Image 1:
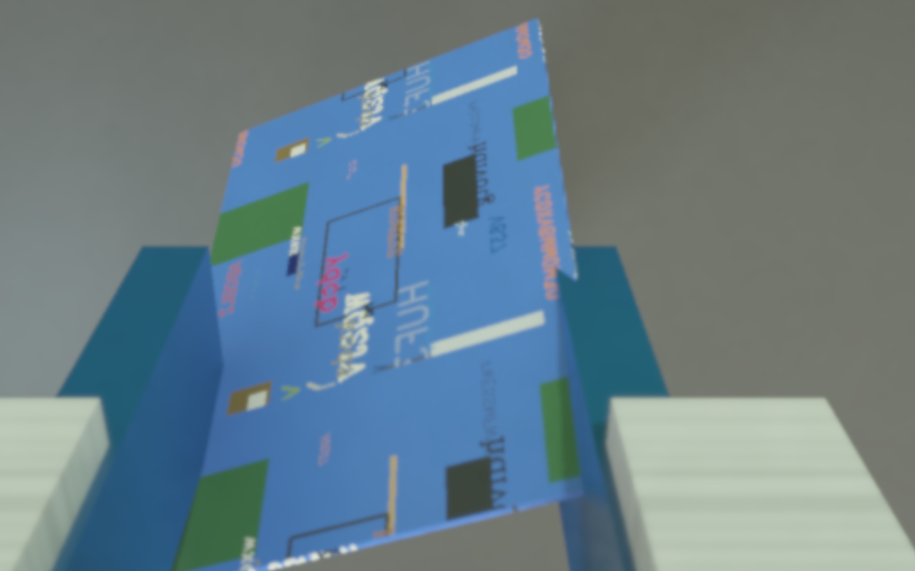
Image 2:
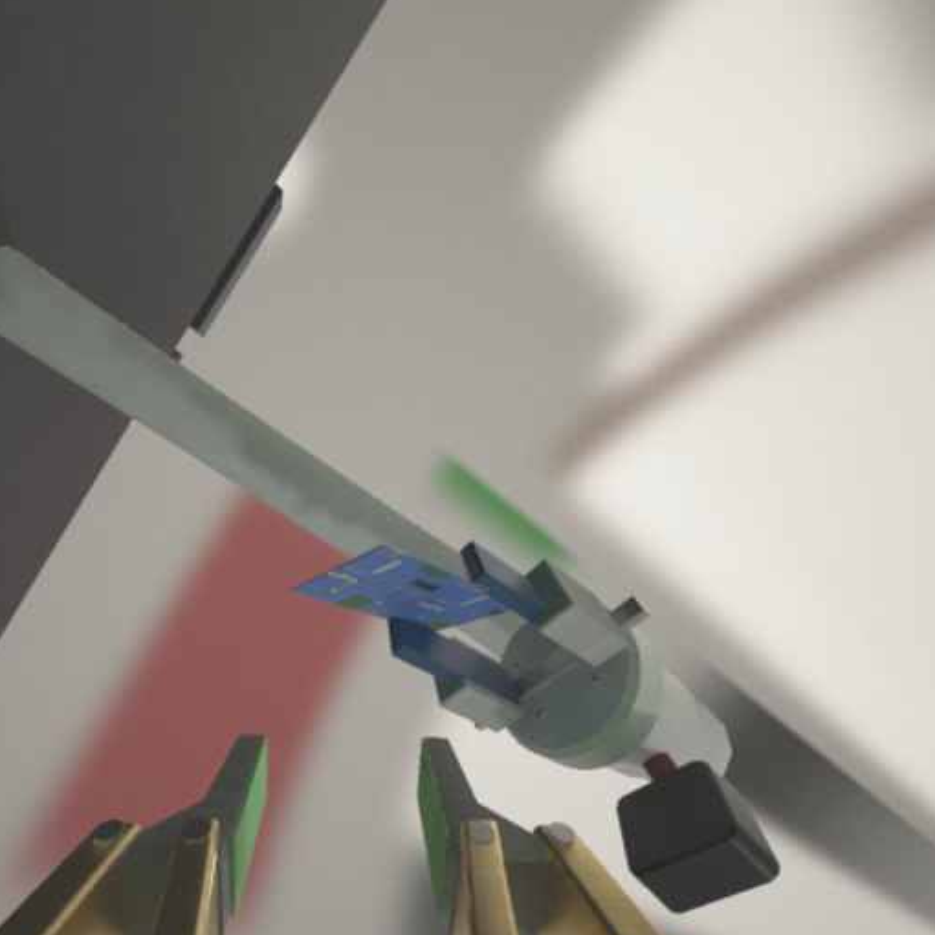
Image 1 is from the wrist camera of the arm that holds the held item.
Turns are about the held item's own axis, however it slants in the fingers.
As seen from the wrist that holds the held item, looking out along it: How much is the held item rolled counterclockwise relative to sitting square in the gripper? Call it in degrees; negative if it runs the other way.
24

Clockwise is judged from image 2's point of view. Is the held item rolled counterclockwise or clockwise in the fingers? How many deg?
24° clockwise
